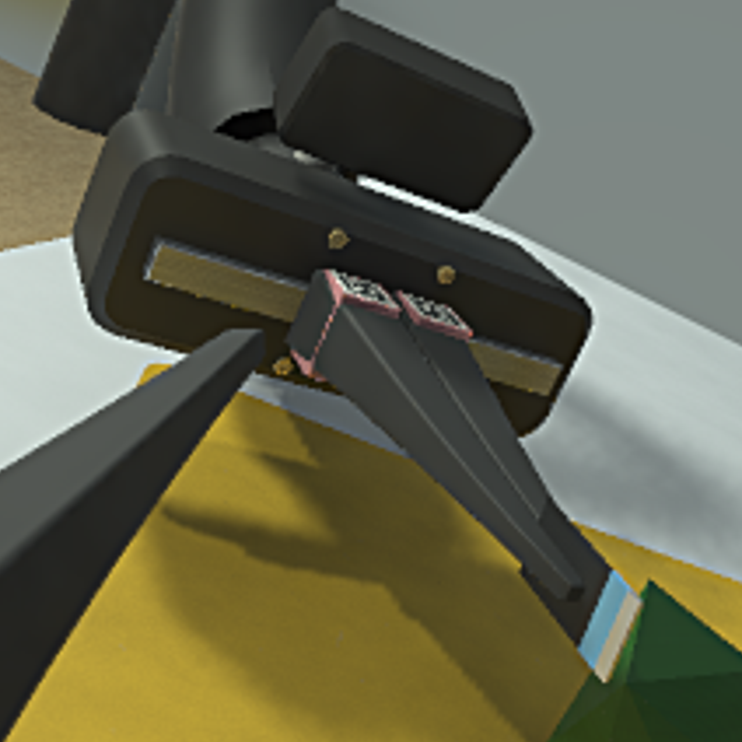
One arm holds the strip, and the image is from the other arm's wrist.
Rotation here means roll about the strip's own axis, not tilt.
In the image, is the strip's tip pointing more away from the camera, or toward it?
Toward
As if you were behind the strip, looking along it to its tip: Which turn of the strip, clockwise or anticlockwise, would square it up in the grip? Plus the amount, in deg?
Anticlockwise, 7 degrees
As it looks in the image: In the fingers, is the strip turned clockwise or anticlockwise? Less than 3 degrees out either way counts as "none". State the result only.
Anticlockwise
